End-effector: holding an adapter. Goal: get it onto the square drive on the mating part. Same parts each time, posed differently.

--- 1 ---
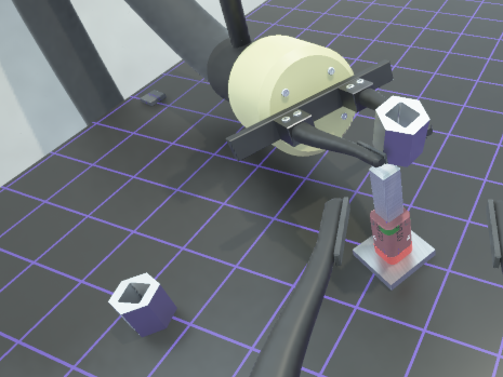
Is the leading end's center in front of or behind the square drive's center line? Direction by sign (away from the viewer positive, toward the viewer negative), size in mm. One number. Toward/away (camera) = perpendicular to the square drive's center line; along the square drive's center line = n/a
2.4
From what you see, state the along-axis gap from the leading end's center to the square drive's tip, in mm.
9.9

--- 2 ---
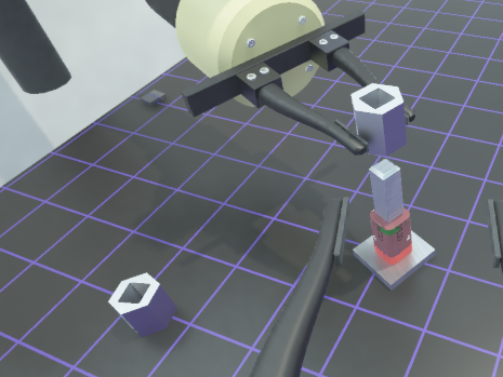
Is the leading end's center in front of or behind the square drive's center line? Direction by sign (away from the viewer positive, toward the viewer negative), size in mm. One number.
0.1
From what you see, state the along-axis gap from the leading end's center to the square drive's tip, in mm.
18.2

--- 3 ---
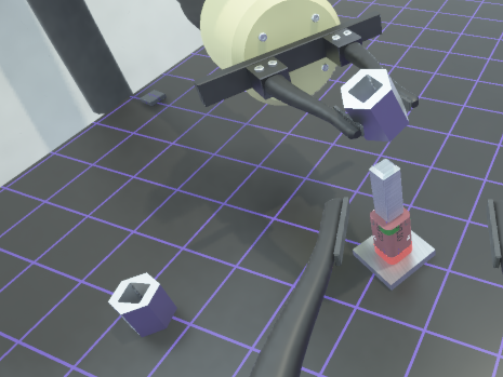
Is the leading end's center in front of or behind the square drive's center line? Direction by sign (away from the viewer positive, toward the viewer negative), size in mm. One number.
2.4
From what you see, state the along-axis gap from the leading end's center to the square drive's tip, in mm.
27.9

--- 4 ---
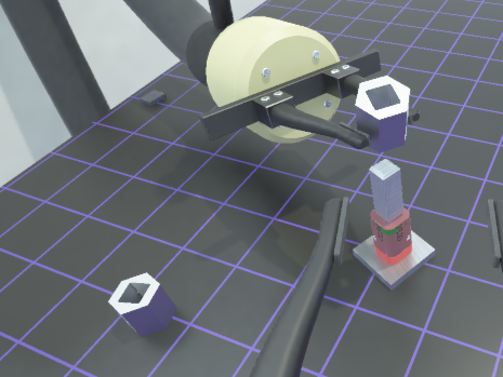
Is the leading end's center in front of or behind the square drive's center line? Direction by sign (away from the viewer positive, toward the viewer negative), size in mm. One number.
-2.0
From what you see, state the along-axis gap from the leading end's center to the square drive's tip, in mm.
25.2

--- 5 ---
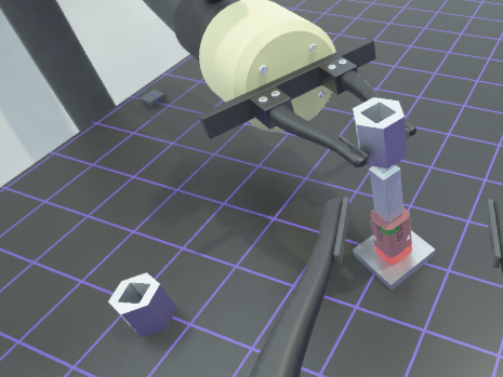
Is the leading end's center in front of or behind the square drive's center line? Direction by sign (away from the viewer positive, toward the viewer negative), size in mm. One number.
0.0
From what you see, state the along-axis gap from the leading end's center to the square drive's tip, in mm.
9.8

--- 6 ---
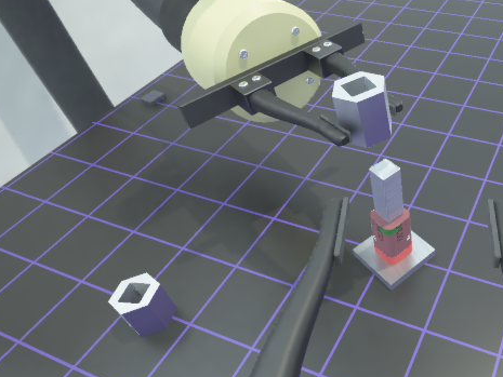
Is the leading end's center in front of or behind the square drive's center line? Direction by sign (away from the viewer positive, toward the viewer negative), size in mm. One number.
-3.8
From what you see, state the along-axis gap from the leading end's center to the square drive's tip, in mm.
27.9

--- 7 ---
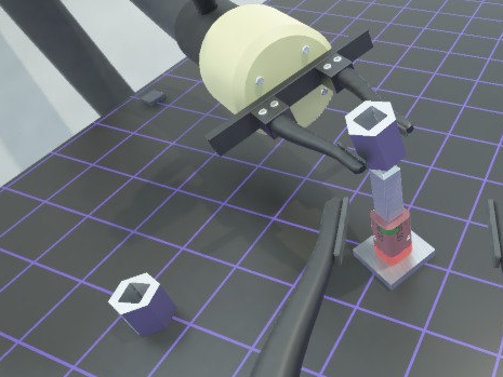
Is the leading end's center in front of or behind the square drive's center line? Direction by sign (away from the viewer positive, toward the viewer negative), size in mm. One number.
0.0
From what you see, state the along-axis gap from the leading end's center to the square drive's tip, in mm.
9.4

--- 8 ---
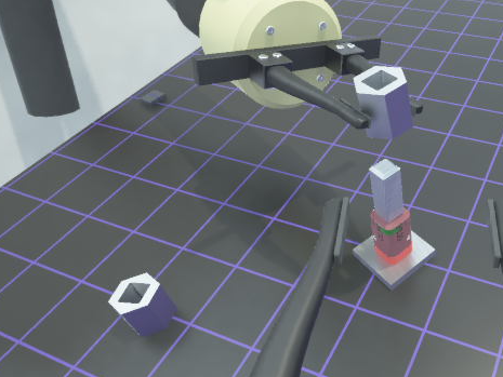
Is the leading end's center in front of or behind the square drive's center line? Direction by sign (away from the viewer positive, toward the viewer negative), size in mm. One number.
1.1
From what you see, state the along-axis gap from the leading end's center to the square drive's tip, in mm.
27.5
